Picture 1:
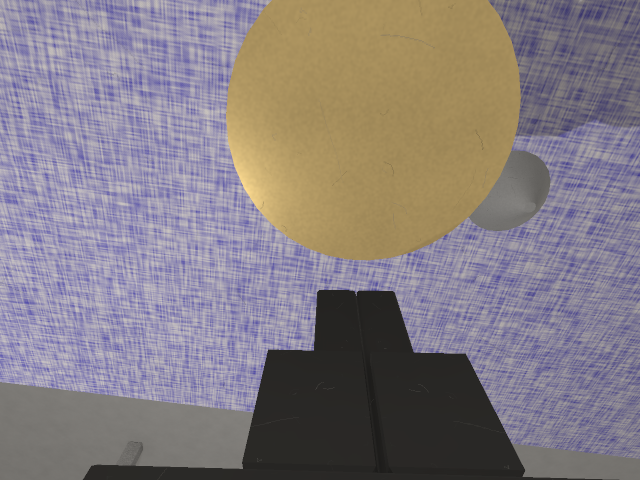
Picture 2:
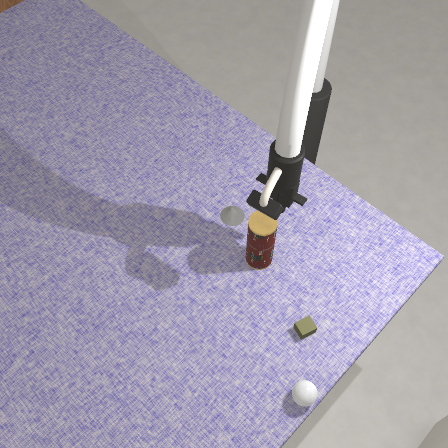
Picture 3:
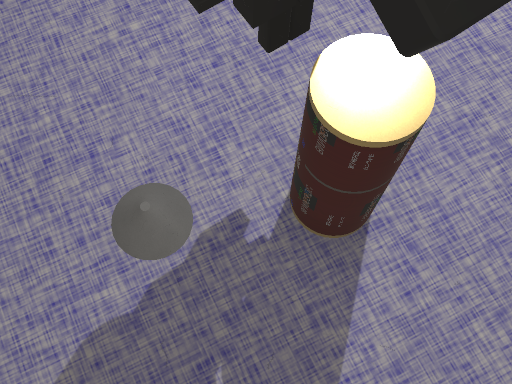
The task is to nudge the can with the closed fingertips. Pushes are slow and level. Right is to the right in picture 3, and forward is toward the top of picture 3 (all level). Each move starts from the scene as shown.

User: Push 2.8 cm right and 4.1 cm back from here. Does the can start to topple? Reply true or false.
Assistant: true

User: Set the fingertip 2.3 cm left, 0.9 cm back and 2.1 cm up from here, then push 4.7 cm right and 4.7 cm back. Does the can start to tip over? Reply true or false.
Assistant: true

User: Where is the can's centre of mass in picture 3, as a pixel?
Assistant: (347, 153)
